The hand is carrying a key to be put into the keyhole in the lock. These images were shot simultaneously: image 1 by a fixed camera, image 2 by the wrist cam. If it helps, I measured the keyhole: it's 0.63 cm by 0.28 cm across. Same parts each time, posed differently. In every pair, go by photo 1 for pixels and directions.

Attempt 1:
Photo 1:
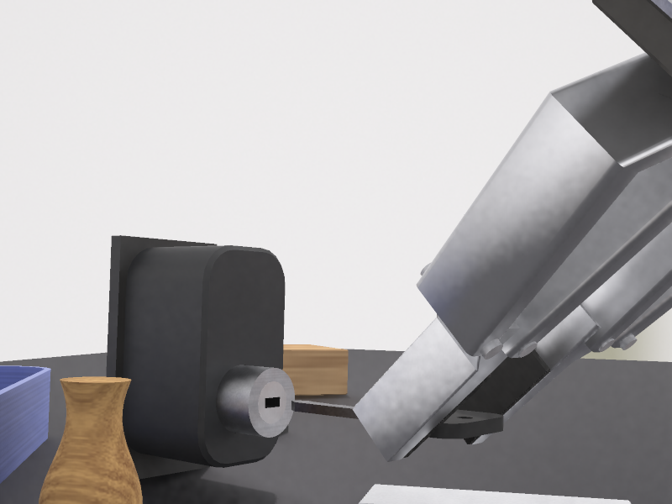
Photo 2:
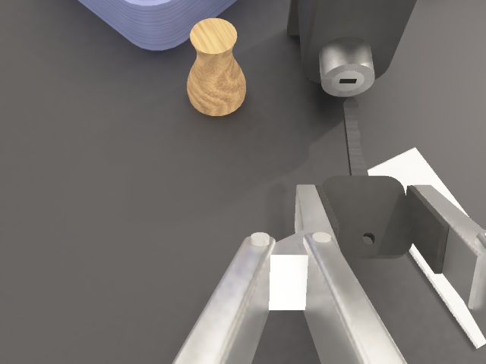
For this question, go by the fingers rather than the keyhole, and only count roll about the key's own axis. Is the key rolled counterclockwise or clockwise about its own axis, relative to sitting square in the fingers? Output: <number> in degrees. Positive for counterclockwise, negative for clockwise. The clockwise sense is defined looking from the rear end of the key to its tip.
0
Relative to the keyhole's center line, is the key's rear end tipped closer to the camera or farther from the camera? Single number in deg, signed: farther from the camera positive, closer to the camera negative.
0
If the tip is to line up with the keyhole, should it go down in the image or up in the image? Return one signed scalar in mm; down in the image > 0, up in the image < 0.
0.0

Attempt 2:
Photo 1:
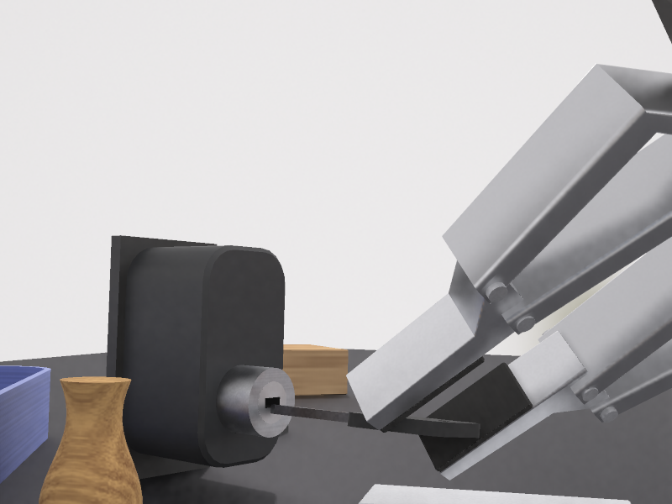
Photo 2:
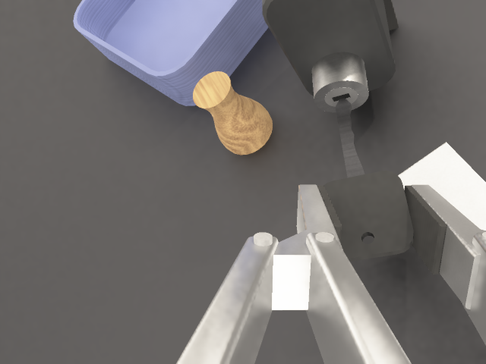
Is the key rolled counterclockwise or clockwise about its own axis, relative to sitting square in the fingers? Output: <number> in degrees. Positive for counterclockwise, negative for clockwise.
+20
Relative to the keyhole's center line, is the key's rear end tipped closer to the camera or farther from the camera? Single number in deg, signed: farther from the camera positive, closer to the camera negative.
+3
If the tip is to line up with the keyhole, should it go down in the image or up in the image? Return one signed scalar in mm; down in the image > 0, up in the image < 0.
-1.8

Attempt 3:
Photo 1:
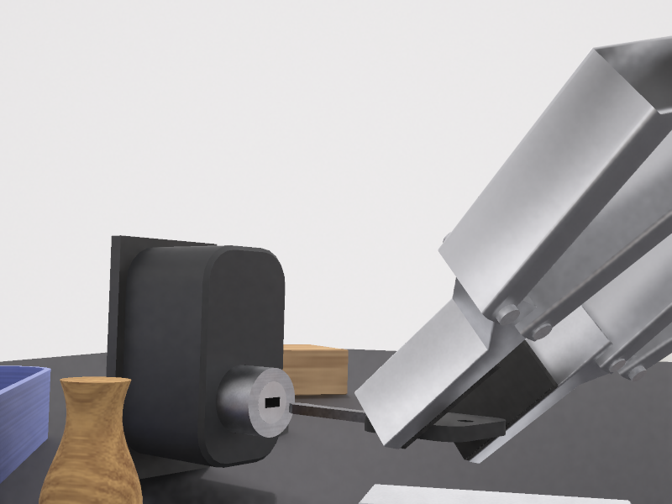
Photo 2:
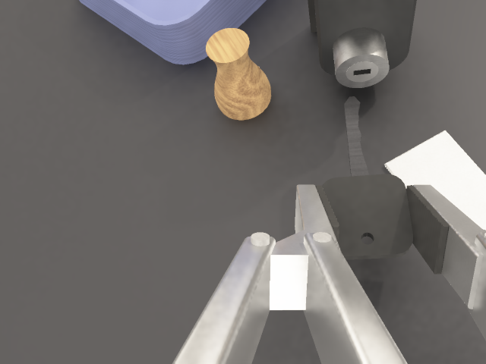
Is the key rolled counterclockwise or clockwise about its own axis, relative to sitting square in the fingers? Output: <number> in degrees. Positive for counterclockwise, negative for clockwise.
+11
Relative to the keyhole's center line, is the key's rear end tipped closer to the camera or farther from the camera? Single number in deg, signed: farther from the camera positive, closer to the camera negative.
-1
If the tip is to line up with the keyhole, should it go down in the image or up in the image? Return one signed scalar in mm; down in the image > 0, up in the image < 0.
-0.7

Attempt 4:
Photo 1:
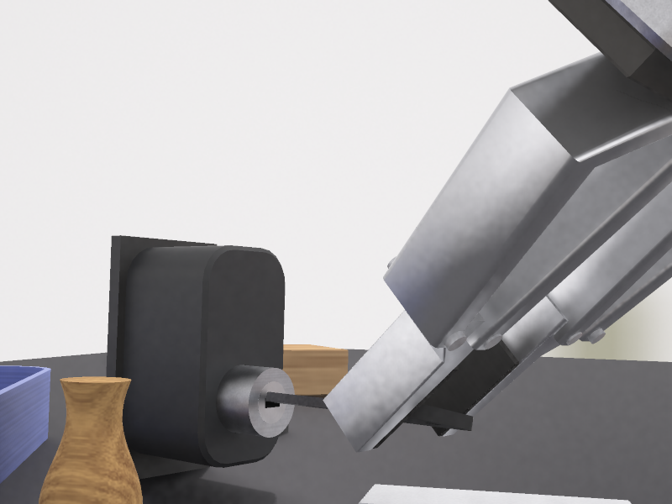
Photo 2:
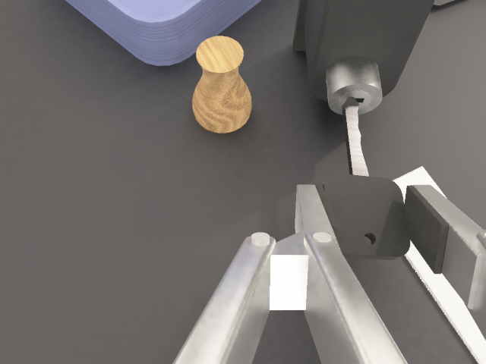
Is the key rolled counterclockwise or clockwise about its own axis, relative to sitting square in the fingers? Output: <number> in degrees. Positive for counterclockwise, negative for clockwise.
-11
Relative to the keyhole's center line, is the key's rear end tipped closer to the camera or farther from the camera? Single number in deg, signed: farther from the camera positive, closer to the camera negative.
0
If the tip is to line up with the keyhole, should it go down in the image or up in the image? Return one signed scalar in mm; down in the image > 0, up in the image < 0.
+1.4

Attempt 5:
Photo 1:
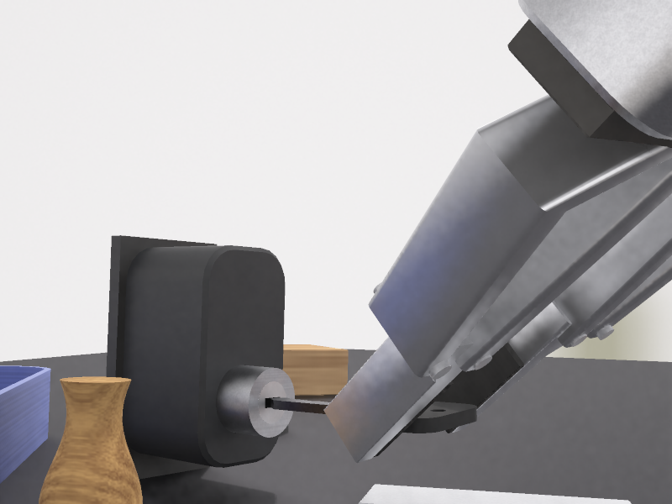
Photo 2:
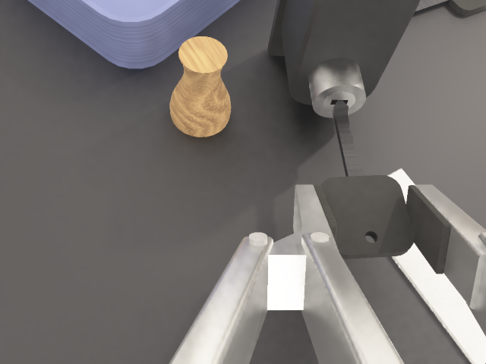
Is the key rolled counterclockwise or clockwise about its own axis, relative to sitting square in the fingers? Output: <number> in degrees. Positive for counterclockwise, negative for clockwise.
-2
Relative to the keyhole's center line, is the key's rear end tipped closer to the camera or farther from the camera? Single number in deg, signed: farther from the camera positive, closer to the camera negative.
+1
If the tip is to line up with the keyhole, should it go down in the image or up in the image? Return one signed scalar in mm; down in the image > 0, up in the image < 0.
0.0

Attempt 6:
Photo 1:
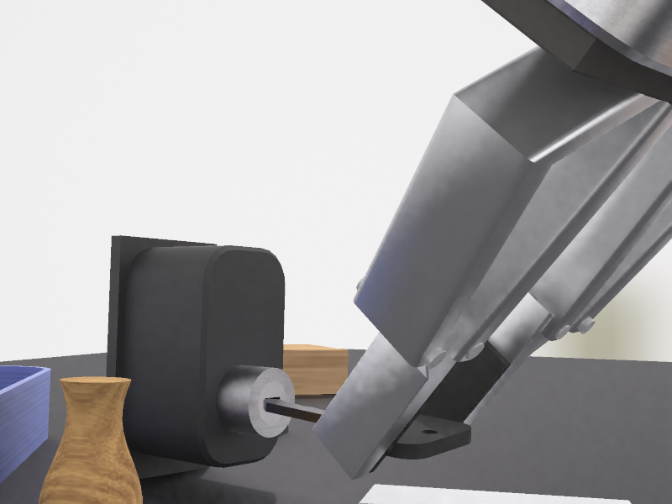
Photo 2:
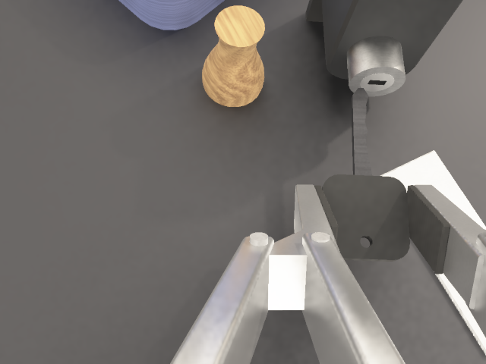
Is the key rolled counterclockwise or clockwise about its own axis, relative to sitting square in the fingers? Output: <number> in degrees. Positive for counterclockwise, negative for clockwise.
0
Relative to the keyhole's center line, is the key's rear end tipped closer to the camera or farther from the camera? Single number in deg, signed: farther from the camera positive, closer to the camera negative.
-1
